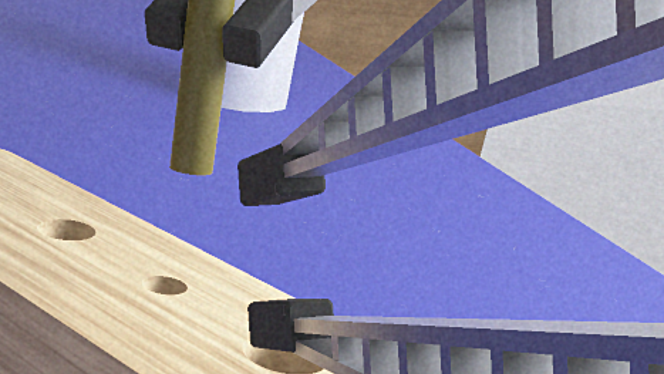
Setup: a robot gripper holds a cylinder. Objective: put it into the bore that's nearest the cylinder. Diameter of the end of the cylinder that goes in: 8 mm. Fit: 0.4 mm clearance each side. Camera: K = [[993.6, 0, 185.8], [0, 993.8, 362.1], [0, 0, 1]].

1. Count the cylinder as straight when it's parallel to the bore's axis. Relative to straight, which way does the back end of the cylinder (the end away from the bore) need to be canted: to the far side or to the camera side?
Camera side
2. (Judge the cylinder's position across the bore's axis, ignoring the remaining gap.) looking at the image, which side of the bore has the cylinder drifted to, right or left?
right
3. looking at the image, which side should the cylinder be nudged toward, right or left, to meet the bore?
left
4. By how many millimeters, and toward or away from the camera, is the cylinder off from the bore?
1.7 mm away from the camera.
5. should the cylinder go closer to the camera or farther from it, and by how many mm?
closer to the camera, 1.7 mm
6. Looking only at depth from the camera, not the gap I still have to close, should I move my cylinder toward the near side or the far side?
Toward the near side.
